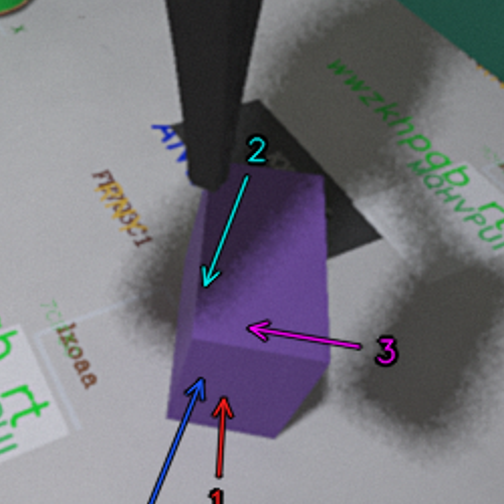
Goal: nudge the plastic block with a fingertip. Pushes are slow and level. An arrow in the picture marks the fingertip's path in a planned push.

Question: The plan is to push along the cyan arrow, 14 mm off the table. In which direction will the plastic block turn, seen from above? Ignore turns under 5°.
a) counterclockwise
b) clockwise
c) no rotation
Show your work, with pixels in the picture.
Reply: The push goes from (247, 176) to (205, 284).
In the picture, it goes mostly down.
The center of mass is at (242, 300). Projected to the push's height, it's at (233, 321).
The push's line passes left of the center of mass.
Pushing down, left of the center of mass, turns it counterclockwise.
Answer: a
